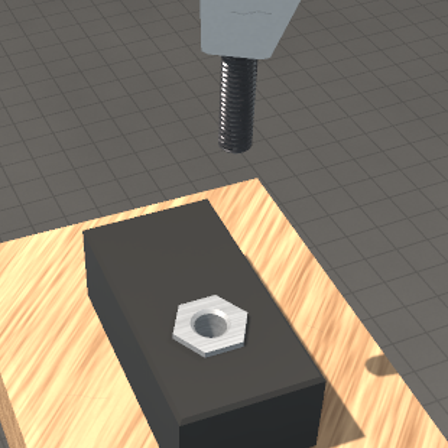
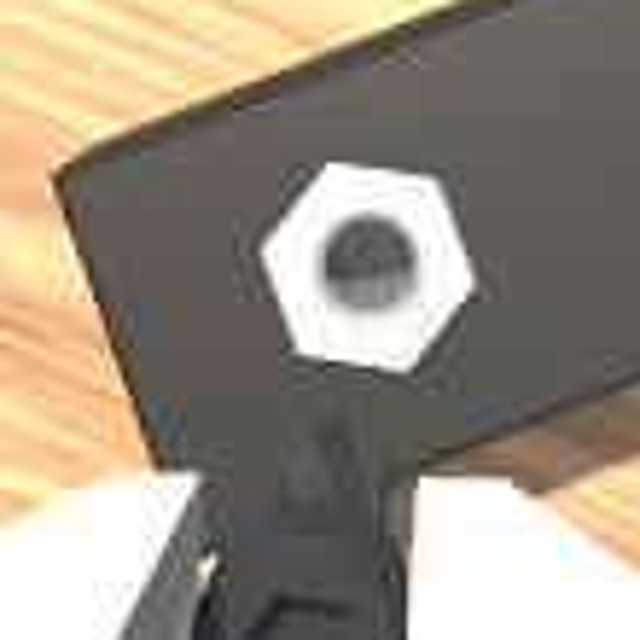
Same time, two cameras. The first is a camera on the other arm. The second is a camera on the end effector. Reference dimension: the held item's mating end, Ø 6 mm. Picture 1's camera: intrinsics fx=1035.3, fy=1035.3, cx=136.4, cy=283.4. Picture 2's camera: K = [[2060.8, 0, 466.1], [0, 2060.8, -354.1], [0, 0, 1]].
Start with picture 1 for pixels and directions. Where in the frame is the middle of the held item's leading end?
(235, 144)
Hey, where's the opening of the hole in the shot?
(210, 323)
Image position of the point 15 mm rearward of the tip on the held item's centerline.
(238, 68)
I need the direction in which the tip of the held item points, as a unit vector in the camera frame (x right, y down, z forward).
[0.02, 0.72, 0.70]
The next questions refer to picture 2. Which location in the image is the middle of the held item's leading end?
(337, 476)
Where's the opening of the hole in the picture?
(368, 267)
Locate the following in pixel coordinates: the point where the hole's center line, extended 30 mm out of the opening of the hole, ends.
(347, 356)
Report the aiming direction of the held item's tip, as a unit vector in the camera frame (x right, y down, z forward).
[-0.01, 0.12, 0.99]
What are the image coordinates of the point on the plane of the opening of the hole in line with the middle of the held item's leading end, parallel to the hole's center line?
(371, 309)
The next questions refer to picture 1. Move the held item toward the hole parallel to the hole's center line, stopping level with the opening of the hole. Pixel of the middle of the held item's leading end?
(225, 322)
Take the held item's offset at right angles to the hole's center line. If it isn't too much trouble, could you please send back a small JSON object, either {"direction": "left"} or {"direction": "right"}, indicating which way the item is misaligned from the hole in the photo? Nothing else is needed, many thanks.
{"direction": "right"}
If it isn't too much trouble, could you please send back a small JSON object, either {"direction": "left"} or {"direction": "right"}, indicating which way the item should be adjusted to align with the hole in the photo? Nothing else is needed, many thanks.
{"direction": "left"}
